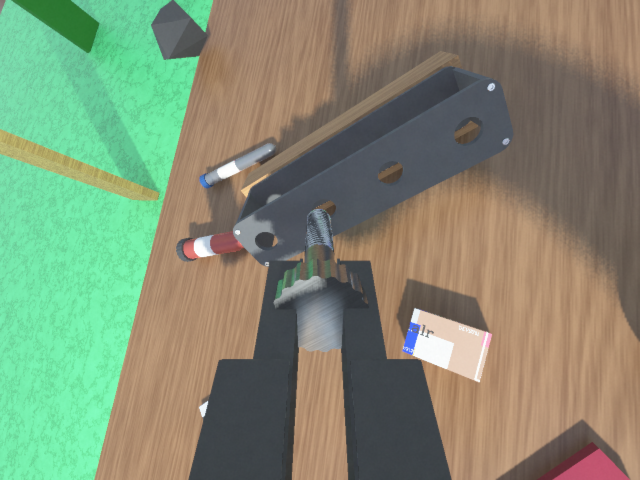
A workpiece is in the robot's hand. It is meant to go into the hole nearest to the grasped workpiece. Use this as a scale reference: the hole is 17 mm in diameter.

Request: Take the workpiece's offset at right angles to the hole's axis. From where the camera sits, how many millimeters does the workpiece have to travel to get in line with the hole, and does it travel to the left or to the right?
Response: 4 mm, to the right
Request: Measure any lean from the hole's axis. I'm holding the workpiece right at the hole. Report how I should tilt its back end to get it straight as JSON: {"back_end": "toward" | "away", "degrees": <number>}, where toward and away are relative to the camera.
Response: {"back_end": "away", "degrees": 8}
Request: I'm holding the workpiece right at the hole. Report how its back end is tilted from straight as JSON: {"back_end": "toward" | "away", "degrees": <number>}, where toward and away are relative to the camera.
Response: {"back_end": "toward", "degrees": 8}
